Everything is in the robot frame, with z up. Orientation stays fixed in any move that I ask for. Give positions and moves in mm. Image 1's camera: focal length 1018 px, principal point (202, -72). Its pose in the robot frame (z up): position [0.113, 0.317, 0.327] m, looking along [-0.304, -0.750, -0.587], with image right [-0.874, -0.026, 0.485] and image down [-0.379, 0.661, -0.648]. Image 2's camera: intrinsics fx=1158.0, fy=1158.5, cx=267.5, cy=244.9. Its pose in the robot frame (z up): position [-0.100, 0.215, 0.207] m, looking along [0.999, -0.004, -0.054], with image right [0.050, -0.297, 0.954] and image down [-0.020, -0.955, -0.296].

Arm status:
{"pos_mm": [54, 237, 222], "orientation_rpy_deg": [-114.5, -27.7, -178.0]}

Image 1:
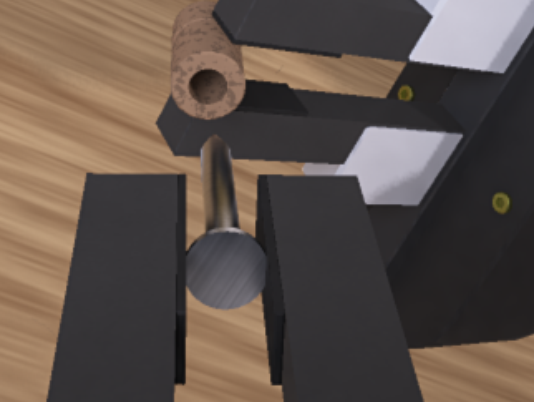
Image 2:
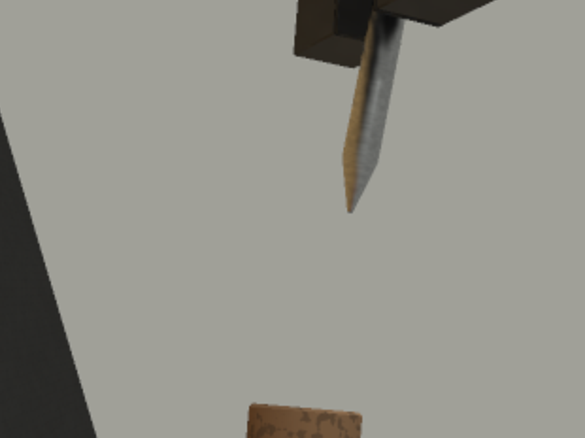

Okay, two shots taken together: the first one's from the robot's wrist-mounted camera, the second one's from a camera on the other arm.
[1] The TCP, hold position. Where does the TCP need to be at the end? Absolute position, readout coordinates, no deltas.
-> [54, 237, 222]
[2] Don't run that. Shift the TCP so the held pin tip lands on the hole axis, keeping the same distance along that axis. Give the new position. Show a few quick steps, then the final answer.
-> Now at [54, 237, 222]
Move by [-1, 2, -3]
x: 54 - 1 = 53
y: 237 + 2 = 239
z: 222 - 3 = 219
Final answer: [53, 239, 219]
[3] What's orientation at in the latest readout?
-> [-114.5, -27.7, -178.0]
